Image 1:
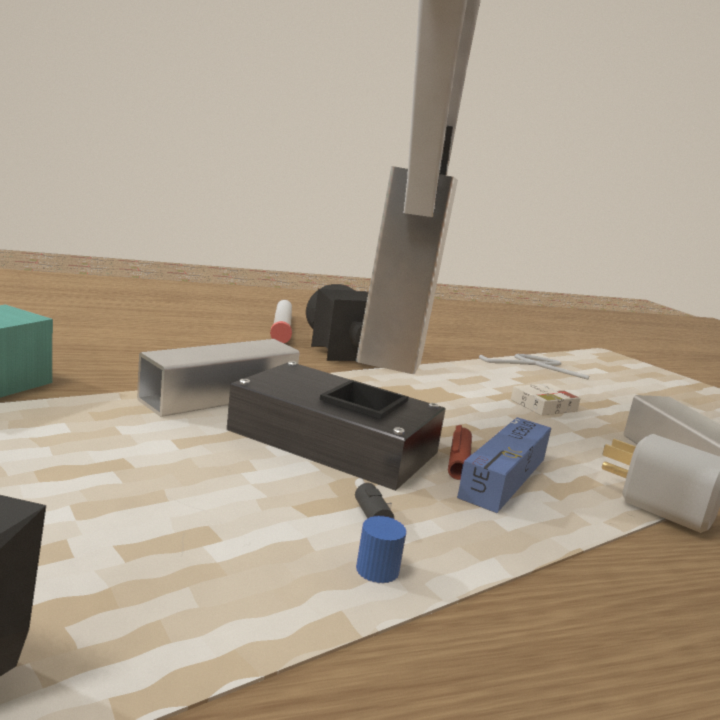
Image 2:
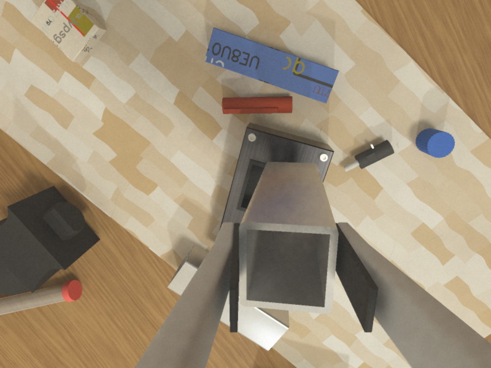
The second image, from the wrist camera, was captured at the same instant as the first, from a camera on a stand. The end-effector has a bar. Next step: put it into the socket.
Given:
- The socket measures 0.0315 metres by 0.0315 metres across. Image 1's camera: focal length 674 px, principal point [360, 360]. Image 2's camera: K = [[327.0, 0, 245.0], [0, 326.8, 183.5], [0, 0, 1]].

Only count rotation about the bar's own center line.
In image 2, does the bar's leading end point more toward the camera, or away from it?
Away
